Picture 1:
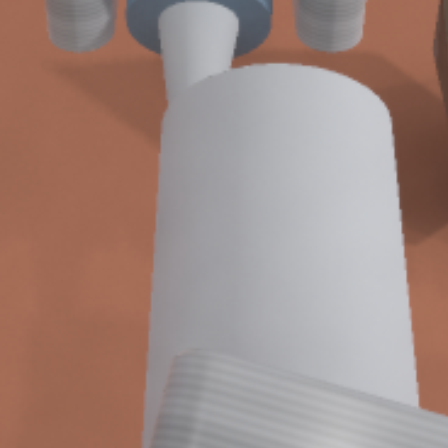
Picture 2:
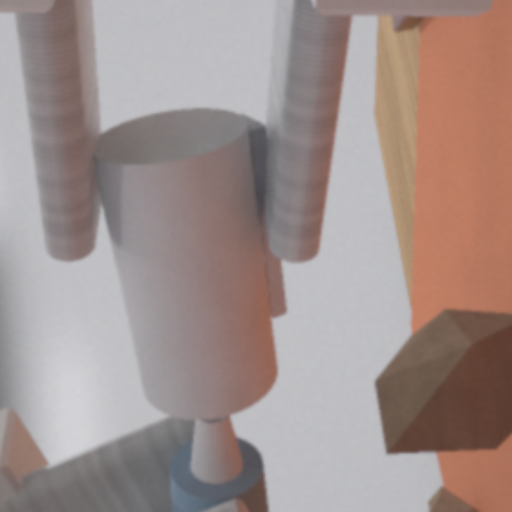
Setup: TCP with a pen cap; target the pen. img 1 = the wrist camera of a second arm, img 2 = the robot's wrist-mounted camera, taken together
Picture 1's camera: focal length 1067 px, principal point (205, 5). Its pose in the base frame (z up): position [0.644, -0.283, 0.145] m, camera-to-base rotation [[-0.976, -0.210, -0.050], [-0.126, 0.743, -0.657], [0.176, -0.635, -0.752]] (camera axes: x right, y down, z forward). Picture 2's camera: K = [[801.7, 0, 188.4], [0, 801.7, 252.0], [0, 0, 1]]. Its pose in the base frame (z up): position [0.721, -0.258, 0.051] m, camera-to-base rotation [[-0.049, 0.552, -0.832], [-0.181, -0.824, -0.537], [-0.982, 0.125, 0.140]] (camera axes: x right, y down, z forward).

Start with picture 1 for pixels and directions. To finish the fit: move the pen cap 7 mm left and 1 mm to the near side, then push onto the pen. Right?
Not yet. Tilt the pen cap's rear end 4° to the far side, pivoting on its leading end. Then make that move, and guide it straight on.

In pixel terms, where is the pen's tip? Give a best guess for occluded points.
(194, 113)

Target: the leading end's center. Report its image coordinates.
(276, 128)

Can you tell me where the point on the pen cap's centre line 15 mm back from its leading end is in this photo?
(278, 285)

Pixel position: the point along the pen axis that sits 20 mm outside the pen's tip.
(185, 335)

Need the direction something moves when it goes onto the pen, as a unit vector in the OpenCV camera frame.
[0.03, -0.82, 0.57]

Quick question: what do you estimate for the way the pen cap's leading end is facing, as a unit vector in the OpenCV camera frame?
[0.03, -0.78, 0.63]

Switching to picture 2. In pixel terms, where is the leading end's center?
(210, 377)

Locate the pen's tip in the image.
(212, 412)

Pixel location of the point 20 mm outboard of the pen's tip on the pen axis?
(203, 291)

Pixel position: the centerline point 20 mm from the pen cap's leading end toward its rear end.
(190, 260)

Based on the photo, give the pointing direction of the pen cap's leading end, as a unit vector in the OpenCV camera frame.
[0.15, 0.88, 0.45]

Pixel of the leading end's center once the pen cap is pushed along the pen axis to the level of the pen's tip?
(210, 382)

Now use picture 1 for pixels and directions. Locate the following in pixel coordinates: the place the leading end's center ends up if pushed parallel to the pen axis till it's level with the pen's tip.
(275, 119)
